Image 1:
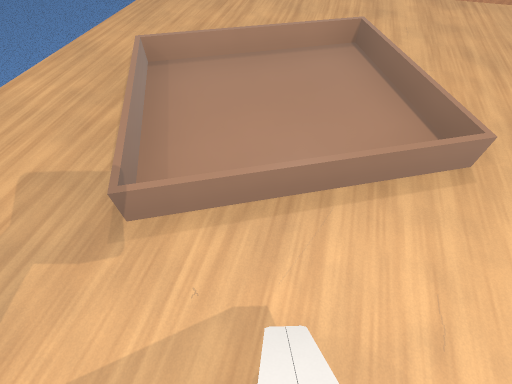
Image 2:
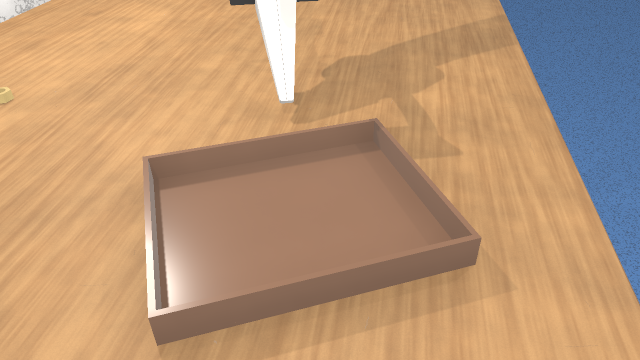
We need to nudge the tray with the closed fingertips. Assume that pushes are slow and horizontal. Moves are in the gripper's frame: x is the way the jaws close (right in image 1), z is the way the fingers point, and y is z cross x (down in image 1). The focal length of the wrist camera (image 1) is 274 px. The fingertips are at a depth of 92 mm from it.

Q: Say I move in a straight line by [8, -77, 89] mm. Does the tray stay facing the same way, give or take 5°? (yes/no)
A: yes
